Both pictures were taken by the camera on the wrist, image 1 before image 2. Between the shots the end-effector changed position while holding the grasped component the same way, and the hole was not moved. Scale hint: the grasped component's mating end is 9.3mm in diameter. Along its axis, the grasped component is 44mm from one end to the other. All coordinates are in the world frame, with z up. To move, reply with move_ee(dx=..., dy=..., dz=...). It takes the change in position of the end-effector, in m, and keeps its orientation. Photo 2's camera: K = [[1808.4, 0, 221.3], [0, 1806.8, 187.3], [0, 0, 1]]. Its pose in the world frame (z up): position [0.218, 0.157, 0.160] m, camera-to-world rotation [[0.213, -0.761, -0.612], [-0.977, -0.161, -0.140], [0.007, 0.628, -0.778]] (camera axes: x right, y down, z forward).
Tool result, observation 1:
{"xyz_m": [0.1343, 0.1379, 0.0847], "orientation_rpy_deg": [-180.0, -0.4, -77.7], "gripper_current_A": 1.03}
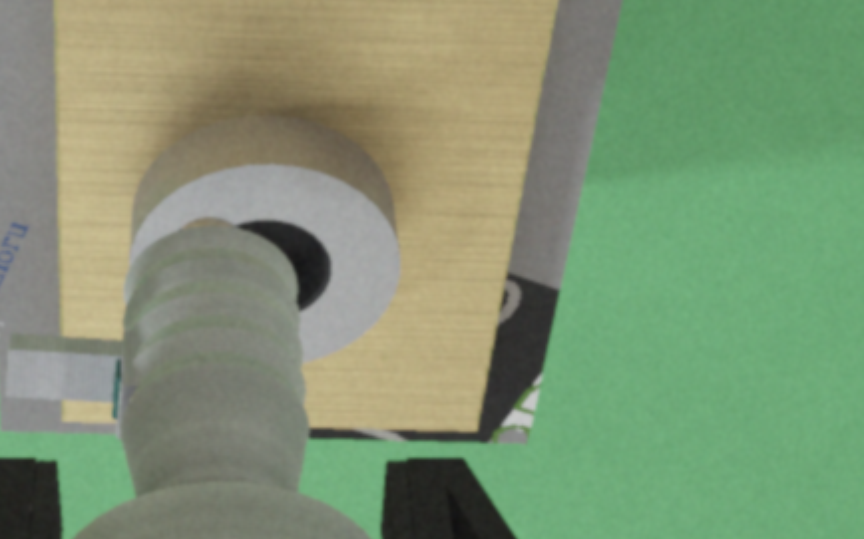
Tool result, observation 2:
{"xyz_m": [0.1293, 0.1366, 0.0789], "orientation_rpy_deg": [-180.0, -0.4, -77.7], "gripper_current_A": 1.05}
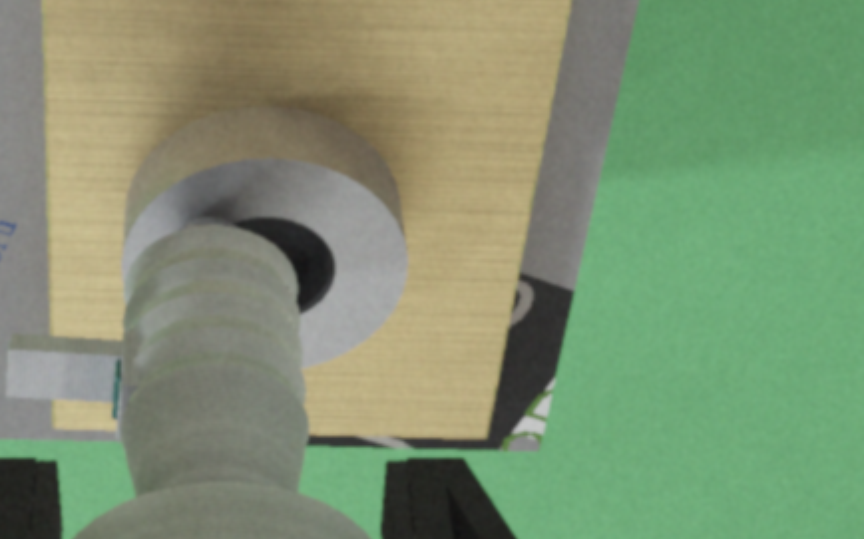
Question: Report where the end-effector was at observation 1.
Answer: [0.1343, 0.1379, 0.0847]
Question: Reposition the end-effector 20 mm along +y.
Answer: move_ee(dx=0.0000, dy=0.0200, dz=0.0000)
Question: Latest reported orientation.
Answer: [-180.0, -0.4, -77.7]
